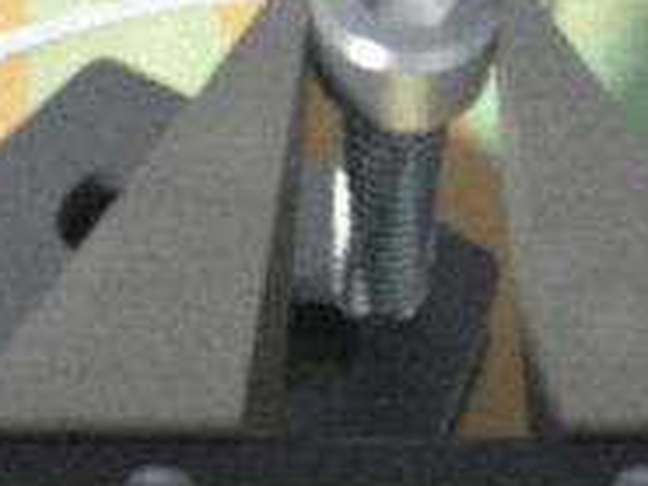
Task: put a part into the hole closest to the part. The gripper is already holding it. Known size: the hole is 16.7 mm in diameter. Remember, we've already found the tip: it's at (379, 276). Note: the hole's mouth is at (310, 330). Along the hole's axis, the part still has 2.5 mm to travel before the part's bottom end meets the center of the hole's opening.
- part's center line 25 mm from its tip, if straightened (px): (383, 173)
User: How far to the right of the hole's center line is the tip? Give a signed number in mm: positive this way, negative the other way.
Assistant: 10.6
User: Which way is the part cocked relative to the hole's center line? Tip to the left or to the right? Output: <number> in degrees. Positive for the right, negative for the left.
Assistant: -2.1
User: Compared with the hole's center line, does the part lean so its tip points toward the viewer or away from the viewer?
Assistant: toward
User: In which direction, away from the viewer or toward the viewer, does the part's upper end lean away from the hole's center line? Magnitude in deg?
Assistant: 1.9° away
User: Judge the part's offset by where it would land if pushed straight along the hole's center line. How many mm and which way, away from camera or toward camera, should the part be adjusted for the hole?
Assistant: 6.3 mm toward the camera.
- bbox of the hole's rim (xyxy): [255, 275, 364, 391]
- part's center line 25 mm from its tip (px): (389, 168)
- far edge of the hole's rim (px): (313, 275)
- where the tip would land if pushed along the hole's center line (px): (378, 286)
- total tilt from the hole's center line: 2.9°
